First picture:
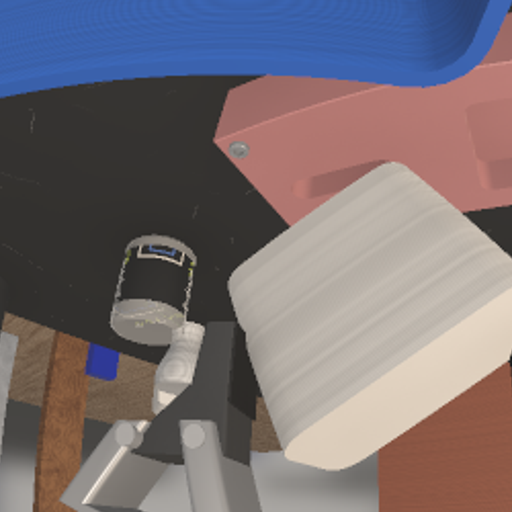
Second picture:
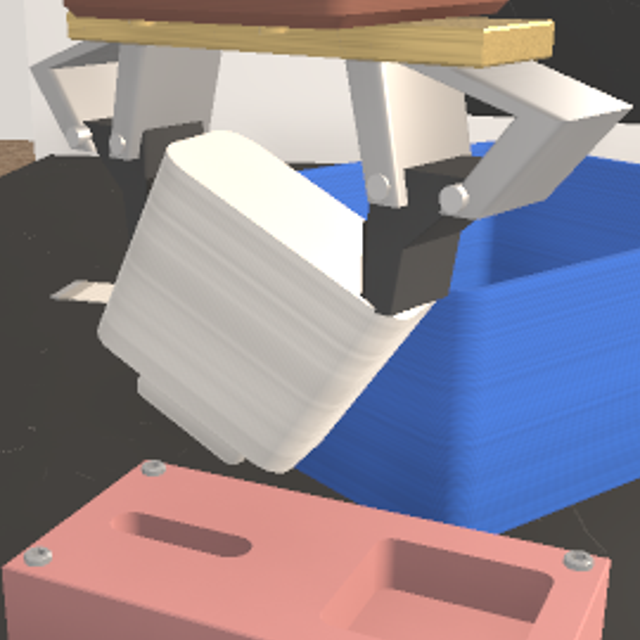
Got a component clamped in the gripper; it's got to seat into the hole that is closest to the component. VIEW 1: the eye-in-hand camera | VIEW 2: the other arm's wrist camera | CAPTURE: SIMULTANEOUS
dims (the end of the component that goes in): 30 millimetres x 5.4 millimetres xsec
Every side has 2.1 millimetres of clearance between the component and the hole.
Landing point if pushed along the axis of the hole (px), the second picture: [190, 510]
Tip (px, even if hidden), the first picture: [312, 219]
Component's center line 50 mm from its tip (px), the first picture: [408, 364]

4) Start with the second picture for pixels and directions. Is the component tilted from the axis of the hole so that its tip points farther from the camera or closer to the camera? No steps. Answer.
Farther
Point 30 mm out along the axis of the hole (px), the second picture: [175, 407]
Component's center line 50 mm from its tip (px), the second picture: [293, 243]

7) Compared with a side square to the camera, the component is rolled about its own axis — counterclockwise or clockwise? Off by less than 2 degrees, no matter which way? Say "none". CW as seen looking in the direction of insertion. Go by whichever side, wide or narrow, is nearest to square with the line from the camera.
Clockwise
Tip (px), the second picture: [187, 424]
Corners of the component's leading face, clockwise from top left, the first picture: [265, 246], [352, 183], [359, 195], [275, 255]
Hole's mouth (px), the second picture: [179, 533]
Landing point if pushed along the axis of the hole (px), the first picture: [318, 160]

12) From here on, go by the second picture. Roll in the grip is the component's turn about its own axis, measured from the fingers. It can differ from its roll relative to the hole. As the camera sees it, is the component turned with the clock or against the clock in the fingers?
against

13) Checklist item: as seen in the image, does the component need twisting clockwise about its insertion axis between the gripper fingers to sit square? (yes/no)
Yes

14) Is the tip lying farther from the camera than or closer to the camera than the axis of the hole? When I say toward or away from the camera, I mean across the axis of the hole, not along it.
Farther
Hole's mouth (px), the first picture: [342, 179]
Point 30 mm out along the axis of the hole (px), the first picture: [338, 263]

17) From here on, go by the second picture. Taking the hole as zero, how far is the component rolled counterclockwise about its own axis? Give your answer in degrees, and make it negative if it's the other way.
-0.4

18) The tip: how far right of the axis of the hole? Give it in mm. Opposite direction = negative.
2.5

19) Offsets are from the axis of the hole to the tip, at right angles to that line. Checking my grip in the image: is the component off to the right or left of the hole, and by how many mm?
Right, 2.5 mm

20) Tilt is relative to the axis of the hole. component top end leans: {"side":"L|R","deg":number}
{"side":"R","deg":26.1}
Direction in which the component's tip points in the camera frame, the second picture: [-0.42, 0.74, 0.52]
